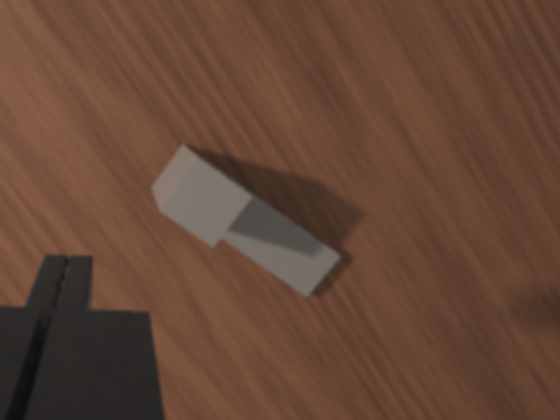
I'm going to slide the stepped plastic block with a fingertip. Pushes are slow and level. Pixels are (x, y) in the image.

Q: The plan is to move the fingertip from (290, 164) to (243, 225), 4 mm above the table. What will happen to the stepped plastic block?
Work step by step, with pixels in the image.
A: In the image, it goes mostly down.
The center of mass is at (217, 204). Projected to the push's height, it's at (212, 197).
The push's line passes right of the center of mass.
Pushing down, right of the center of mass, turns it clockwise.
Answer: It slides, and turns clockwise by about 30° (seen from above).
